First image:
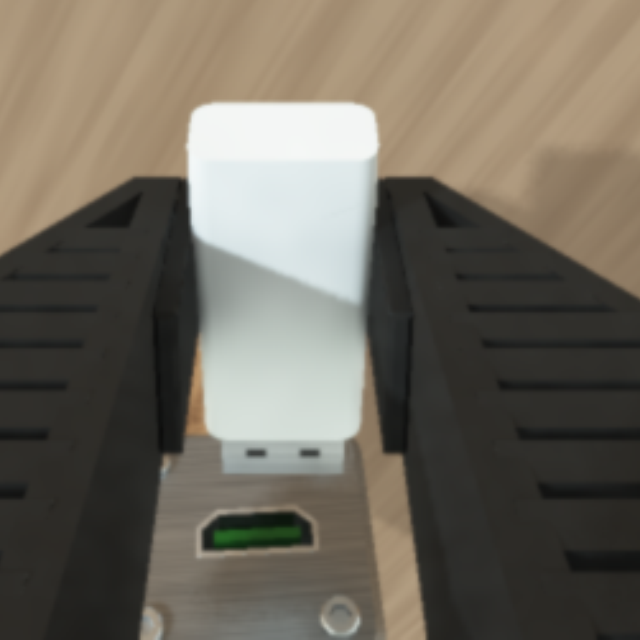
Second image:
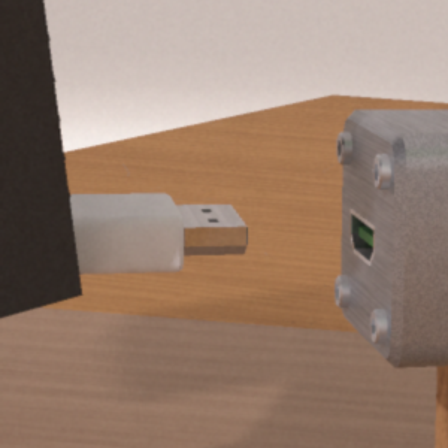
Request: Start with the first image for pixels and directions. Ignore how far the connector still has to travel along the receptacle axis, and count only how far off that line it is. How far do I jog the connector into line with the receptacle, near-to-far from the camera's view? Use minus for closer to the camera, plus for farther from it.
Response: +1 mm

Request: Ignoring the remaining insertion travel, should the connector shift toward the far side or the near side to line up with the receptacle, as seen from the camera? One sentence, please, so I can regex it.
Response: It should shift toward the far side.

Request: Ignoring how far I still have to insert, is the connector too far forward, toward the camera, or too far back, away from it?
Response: It's too far forward.

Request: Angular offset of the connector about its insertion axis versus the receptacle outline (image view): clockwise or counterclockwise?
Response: clockwise

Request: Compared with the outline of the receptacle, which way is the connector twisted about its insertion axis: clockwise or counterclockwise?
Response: It's twisted clockwise.

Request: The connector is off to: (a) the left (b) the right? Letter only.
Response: b

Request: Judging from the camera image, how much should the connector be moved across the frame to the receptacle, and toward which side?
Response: 3 mm toward the left

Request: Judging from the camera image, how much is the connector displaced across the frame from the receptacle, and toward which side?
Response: 3 mm toward the right
